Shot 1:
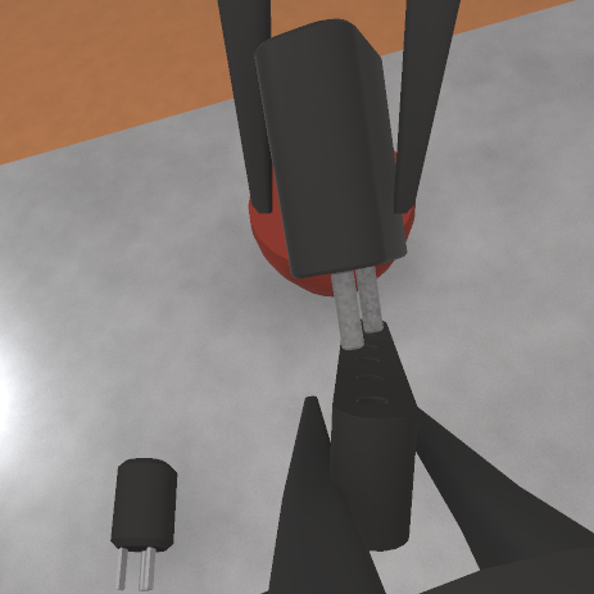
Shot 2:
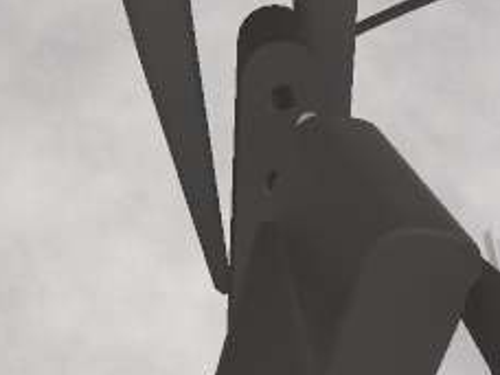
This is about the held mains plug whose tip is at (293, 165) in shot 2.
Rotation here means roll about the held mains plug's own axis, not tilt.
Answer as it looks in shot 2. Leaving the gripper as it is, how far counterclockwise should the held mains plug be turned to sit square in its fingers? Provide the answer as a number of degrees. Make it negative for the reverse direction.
14
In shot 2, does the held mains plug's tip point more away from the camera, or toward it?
away
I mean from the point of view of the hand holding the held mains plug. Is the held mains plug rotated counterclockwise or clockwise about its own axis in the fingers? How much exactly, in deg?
14° clockwise
